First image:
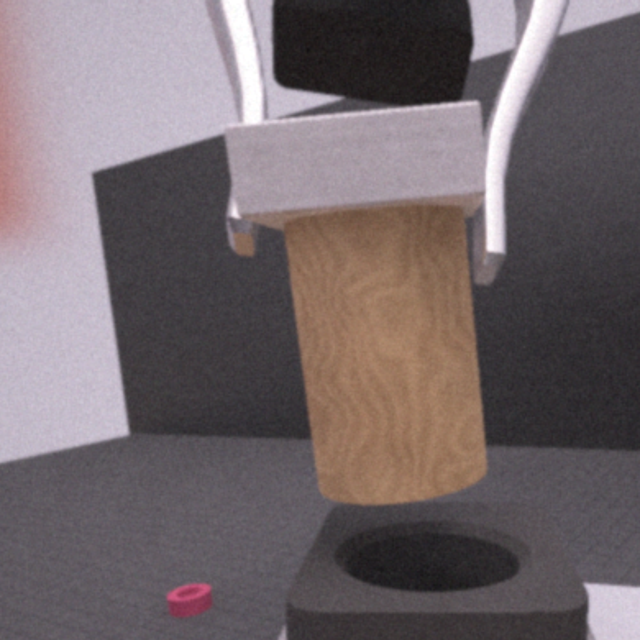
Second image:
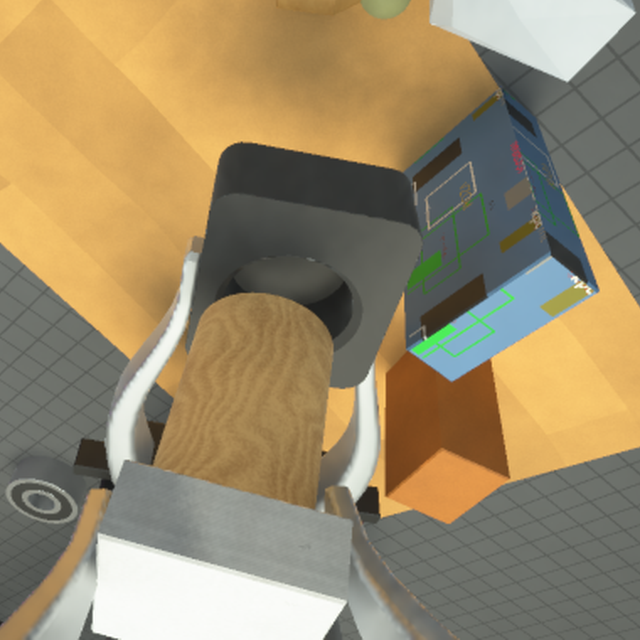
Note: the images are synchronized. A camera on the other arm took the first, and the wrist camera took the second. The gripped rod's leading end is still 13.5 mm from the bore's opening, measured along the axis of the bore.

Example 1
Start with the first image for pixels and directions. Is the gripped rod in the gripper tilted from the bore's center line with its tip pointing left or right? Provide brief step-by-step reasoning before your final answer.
Tip at (403, 475)
50 mm back along its center line: (372, 195)
If it were straight, that would be at (404, 195)
The difference has a component of 31.7 px left
At about 5.82 px/mm, that's 31.7 / 5.82 = 5.4 mm
Its back end leans asin(5.4 / 50) = 6° that way, so its tip points right
Final answer: Right

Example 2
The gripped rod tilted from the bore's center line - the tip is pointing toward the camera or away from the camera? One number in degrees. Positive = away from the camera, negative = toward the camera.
2

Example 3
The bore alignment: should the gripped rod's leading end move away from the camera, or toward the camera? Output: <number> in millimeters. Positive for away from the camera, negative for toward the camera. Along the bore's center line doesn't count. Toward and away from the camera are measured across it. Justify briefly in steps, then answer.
The first image: tip at (403, 475), bore at (433, 551)
The second image: tip at (264, 342), bore at (287, 312)
Let g be the gap along the axis, d the offset away from the first image's camera, and s the offset to the right in the first image
s ≈ -5.5 mm
In the first image it looks 13.5 mm out along the axis: 0.94 g + 0.35 d + 0.01 s = 13.5
In the second image it looks 6.9 mm out along the axis: 0.7 g - 0.71 d + 0.11 s = 6.9
Solving: g = 13.4 mm, d = 2.7 mm
Final answer: -2.7
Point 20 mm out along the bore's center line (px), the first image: (434, 444)
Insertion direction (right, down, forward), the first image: [-0.01, 0.99, 0.13]
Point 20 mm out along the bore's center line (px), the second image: (285, 376)
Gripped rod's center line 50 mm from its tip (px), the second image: (216, 562)
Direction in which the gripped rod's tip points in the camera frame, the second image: [0.19, -0.62, 0.76]
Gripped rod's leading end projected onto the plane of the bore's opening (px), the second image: (266, 301)
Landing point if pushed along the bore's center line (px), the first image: (403, 546)

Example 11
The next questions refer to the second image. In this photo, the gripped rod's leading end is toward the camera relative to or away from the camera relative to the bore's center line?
Toward

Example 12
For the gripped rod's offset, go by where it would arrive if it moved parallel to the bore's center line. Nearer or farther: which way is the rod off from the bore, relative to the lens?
Nearer

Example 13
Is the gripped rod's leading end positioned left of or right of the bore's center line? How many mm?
Left, 5.0 mm

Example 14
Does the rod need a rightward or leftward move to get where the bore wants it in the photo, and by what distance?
Rightward, 5.0 mm
